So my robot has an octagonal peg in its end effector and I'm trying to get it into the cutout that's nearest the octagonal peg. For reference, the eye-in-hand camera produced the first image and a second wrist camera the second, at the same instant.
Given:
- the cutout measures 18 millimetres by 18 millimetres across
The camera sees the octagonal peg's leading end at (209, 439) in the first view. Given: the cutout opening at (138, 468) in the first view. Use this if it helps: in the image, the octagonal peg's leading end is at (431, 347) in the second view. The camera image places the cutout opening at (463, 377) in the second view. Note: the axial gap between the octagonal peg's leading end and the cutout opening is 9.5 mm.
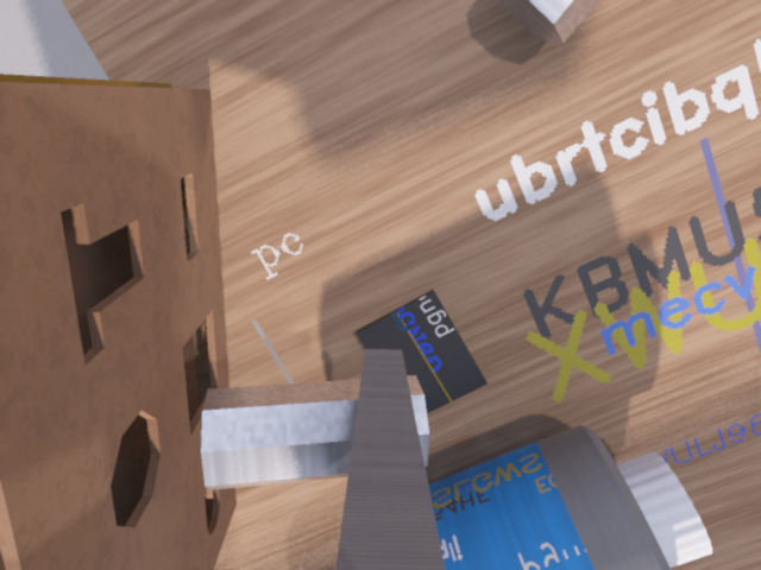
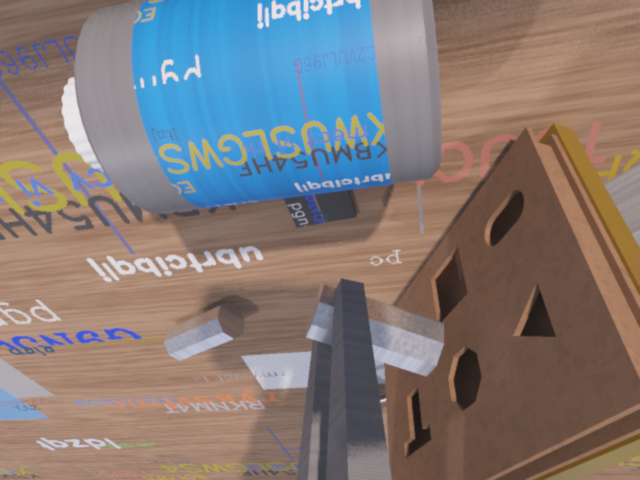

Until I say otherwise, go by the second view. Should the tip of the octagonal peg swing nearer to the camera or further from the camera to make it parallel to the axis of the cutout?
further
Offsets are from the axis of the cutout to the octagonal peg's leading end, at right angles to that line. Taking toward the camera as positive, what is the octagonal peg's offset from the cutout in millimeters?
-4.5 mm
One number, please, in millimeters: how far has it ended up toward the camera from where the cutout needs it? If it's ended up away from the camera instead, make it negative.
-4.5 mm
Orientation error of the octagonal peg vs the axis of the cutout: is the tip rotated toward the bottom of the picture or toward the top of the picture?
down
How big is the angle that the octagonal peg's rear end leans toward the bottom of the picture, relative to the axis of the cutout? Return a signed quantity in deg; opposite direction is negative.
-7
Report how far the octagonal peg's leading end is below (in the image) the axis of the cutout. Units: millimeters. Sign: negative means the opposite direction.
-7.2
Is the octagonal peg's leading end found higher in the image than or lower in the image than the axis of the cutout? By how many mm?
higher, 7.2 mm
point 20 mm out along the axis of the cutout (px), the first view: (257, 471)
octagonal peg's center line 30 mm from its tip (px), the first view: (371, 426)
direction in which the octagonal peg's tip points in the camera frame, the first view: [-0.99, 0.04, -0.16]
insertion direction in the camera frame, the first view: [-1.00, -0.03, -0.01]
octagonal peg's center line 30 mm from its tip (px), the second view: (342, 317)
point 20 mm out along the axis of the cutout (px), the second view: (403, 366)
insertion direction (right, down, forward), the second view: [0.96, 0.22, 0.17]
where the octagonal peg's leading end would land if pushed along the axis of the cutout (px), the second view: (459, 352)
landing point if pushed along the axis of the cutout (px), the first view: (157, 437)
